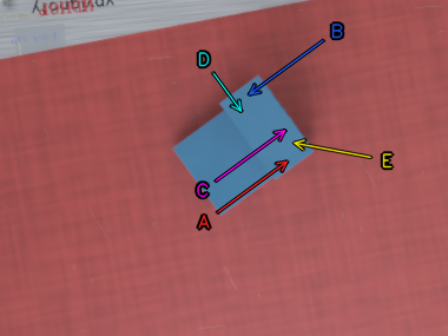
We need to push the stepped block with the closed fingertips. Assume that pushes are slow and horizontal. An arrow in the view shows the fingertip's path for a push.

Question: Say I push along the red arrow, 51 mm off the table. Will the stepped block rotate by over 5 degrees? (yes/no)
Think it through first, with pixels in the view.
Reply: The push goes from (217, 212) to (286, 161).
In the view, it goes mostly right.
The center of mass is at (258, 135).
The push's line passes below the center of mass.
Pushing right, below the center of mass, turns it counterclockwise.
Answer: yes
